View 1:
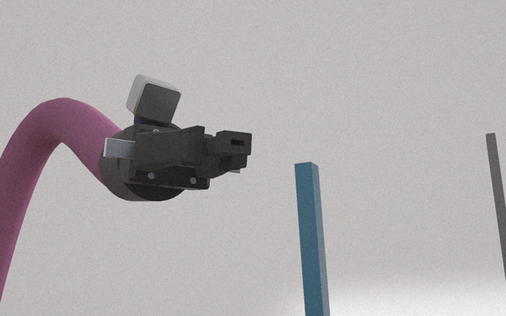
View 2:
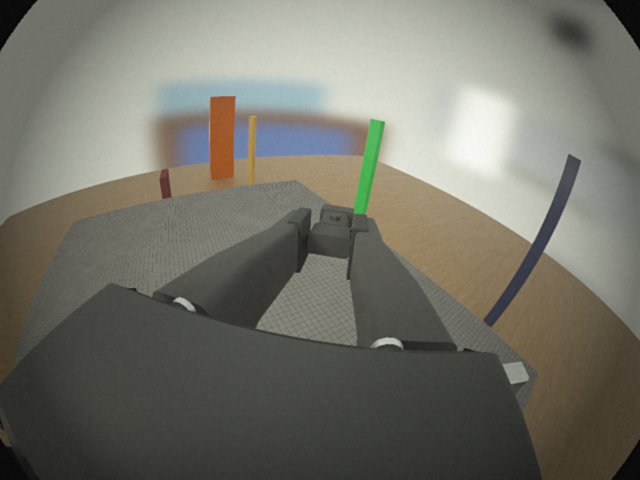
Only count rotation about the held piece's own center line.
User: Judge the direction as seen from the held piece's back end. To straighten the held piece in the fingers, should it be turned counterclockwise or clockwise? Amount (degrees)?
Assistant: Counterclockwise, 2 deg
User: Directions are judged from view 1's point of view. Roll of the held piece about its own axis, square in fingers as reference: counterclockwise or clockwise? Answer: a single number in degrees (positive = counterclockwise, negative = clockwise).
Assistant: +2
